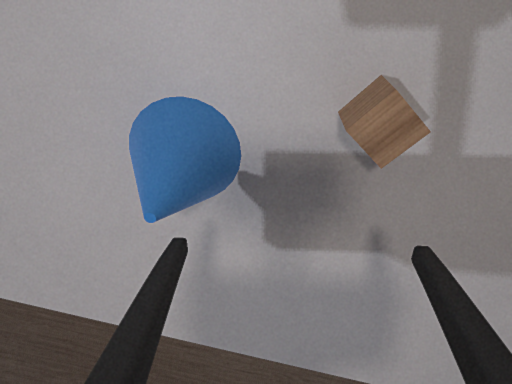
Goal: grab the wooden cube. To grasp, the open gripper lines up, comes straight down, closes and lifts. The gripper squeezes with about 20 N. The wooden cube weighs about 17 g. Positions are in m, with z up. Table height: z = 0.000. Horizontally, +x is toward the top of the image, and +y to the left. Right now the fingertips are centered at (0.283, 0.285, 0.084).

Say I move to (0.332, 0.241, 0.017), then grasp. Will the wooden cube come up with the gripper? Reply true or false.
false

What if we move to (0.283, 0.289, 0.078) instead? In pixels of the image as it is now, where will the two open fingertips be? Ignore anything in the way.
(181, 237) and (399, 244)

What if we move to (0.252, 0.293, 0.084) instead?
(177, 295) and (381, 304)

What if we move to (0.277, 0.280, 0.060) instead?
(208, 225) and (405, 232)

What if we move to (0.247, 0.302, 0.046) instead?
(179, 252) and (348, 258)

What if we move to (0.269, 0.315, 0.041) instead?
(153, 214) and (327, 220)

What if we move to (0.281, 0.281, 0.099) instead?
(190, 273) and (434, 282)

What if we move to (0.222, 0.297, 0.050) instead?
(190, 289) and (353, 295)

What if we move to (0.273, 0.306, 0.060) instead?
(158, 230) and (351, 236)
